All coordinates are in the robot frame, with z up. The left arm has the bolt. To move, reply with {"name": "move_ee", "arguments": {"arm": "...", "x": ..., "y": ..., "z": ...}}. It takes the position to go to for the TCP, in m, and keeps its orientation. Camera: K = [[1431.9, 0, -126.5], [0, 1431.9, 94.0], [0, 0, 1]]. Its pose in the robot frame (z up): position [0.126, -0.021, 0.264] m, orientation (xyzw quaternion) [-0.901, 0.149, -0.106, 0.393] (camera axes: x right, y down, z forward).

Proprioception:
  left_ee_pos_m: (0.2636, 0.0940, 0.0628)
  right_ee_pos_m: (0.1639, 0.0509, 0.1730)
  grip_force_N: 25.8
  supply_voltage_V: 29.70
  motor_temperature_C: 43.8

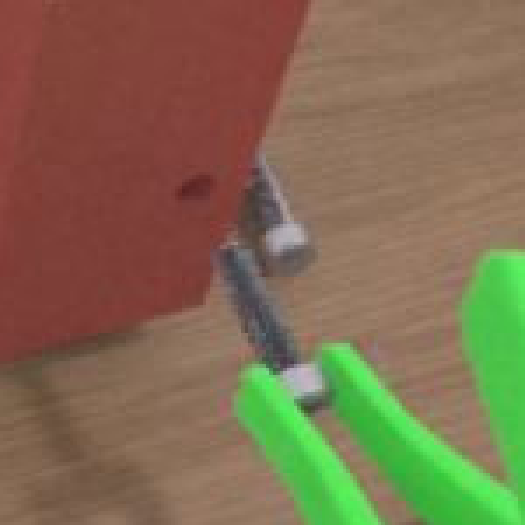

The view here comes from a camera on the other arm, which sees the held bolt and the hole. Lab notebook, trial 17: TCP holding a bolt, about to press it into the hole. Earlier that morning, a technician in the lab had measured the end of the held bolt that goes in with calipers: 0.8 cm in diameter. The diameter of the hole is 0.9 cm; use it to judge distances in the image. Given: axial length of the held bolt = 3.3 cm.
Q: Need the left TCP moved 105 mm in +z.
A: {"name": "move_ee", "arguments": {"arm": "left", "x": 0.2636, "y": 0.0940, "z": 0.1678}}
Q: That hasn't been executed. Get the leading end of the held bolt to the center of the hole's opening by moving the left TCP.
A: {"name": "move_ee", "arguments": {"arm": "left", "x": 0.2641, "y": 0.1085, "z": 0.0641}}
